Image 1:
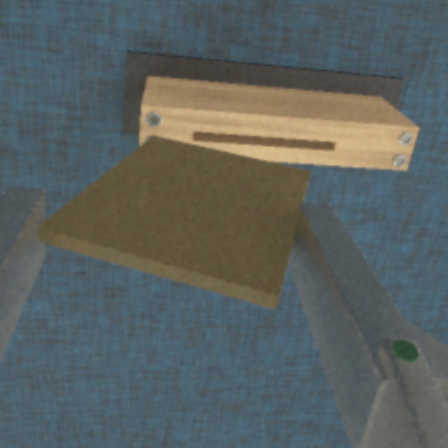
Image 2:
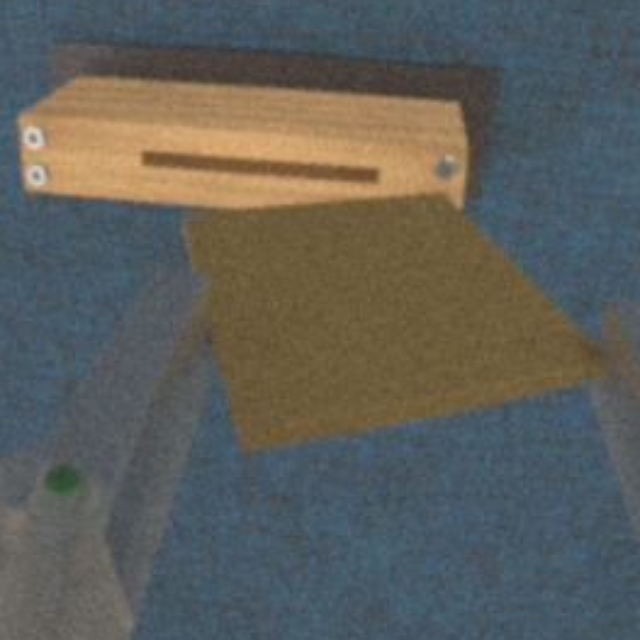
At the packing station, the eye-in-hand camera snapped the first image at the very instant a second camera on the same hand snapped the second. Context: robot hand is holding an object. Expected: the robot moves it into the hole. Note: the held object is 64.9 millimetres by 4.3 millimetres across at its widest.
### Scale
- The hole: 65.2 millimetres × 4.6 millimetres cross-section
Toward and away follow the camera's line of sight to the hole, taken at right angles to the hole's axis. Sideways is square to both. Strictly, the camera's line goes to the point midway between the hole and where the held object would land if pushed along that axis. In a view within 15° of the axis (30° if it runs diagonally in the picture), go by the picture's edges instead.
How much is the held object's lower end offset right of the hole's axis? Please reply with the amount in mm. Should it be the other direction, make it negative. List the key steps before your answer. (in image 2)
Leading end at (318, 209), hole at (257, 167)
Gap along the axis ≈ 21.3 mm
Pushed straight in, it lands at (326, 177)
Its miss has a component of 68.7 px right
Scale that way ≈ 3.76 px/mm
Offset = 68.7 / 3.76 = 18.3 mm
Answer: +18.3
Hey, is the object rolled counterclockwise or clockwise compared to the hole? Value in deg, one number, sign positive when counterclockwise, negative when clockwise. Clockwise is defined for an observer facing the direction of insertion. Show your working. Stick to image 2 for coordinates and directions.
Across its leading end, its midline runs from (182, 220) to (442, 199)
Matched to the hole, that would run from (182, 220) to (442, 199)
So it's rolled about 0°
Answer: 0
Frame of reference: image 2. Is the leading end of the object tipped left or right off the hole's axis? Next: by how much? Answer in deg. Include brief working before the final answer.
Leading end at (318, 209)
50 mm back along its center line: (389, 324)
If it were straight, that would be at (289, 322)
The difference has a component of 95.2 px right
At about 5.48 px/mm, that's 95.2 / 5.48 = 17.4 mm
Its back end leans asin(17.4 / 50) = 20° that way, so its leading end points left
Answer: Left, 20 degrees
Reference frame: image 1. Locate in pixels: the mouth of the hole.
(265, 141)
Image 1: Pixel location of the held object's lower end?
(229, 157)
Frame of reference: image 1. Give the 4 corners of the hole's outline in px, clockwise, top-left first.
(193, 131), (336, 142), (334, 151), (192, 140)
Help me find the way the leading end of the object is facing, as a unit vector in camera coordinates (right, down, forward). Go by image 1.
[0.25, -0.31, 0.92]
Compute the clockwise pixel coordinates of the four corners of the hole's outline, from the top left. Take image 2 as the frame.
(141, 150), (379, 168), (378, 184), (141, 166)
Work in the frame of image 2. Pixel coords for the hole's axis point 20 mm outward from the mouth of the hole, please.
(241, 196)
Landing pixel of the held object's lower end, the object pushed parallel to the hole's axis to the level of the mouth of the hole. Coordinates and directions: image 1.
(224, 135)
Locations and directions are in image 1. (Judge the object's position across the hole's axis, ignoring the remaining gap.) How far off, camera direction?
8.8 mm too close to the camera.
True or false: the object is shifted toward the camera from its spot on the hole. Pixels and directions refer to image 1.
True
